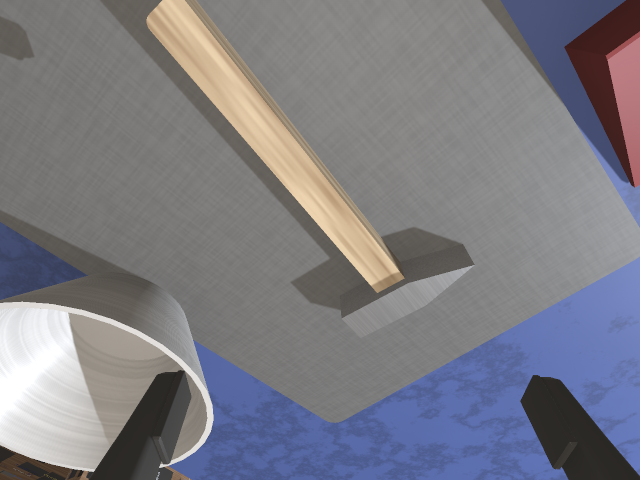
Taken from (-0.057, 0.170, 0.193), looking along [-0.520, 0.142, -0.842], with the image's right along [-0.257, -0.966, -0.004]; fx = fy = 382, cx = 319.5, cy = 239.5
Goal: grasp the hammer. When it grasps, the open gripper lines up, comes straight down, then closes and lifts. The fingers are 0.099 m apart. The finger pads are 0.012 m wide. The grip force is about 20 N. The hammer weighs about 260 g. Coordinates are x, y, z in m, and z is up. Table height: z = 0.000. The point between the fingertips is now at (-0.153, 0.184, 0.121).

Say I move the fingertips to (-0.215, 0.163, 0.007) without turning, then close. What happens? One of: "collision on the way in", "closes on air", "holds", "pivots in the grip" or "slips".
holds
